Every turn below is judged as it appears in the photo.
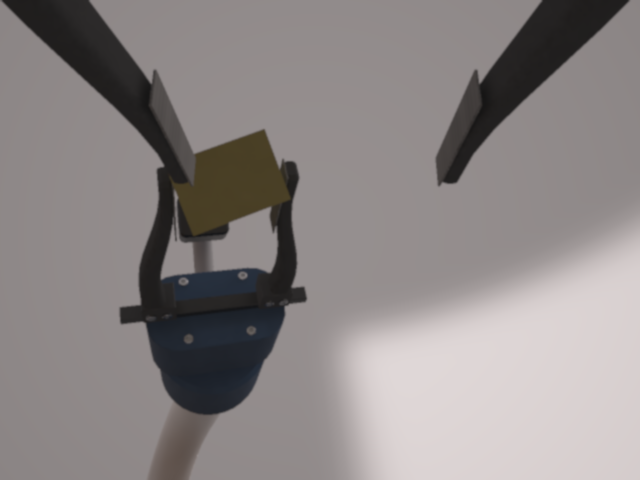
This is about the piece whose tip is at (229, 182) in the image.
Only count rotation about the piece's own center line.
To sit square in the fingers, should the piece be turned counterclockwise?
no
